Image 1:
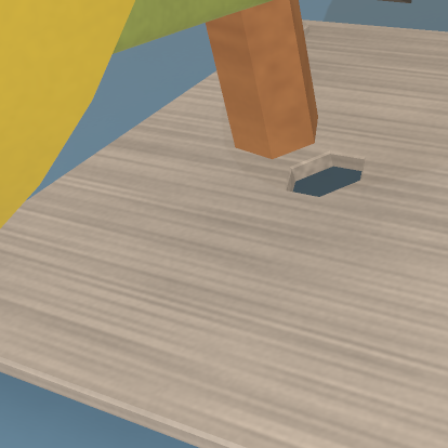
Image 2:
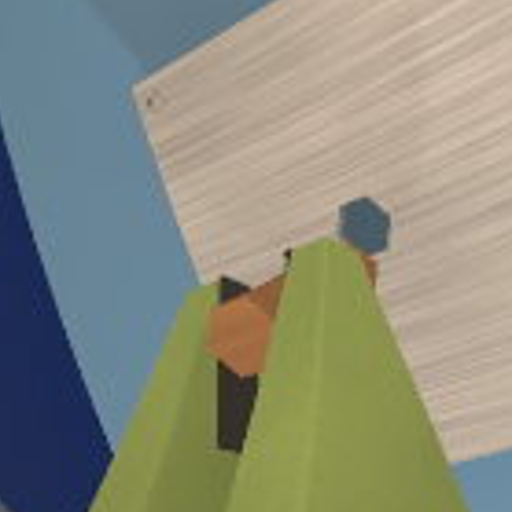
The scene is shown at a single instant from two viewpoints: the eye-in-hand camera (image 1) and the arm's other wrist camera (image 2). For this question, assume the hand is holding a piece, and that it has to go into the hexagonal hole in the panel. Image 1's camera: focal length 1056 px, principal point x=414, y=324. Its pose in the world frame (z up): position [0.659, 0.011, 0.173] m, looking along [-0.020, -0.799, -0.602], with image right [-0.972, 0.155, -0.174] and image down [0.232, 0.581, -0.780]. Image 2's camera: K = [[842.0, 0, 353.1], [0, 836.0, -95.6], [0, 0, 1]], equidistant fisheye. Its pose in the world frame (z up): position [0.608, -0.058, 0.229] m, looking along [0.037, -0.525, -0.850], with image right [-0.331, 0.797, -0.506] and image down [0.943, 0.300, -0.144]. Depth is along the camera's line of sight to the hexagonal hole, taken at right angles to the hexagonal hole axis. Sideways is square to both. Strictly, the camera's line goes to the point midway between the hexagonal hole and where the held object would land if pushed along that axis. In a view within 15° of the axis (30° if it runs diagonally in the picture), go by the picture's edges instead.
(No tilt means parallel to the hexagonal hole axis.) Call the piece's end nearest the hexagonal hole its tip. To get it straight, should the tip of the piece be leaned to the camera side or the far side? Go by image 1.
Lean it 9° to the camera side.
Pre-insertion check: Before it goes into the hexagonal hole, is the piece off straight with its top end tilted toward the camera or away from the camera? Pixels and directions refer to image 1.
Its top end is tilted 9° toward the camera.
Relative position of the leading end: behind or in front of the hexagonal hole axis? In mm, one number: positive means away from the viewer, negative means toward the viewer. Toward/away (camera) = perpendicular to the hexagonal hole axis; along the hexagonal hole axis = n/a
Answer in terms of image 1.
-4.4
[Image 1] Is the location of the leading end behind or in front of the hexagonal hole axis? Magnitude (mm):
4.4 mm in front
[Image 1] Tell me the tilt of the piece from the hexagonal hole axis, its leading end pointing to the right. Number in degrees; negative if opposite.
-4
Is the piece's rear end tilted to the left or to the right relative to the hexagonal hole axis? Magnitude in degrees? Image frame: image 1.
4 deg right
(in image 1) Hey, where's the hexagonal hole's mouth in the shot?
x=324, y=173
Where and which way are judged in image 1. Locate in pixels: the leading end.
x=277, y=131
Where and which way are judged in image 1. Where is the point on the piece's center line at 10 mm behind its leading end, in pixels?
x=262, y=58
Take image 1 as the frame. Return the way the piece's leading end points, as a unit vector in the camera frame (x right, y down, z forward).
[0.08, 0.70, 0.71]
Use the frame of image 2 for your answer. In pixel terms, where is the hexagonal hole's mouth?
x=362, y=227
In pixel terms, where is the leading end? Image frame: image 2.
x=347, y=274
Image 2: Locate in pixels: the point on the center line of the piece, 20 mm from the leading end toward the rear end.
x=292, y=308
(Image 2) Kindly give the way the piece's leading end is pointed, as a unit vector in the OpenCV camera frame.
[0.36, 0.17, 0.92]
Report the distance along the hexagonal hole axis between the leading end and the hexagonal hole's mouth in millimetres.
9.3 mm
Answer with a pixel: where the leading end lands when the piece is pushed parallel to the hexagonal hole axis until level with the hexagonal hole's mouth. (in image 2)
x=376, y=261
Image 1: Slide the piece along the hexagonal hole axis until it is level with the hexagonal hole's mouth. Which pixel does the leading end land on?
x=296, y=198
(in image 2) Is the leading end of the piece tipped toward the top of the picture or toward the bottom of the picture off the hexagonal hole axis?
up
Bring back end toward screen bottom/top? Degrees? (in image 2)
Toward screen top, 4°
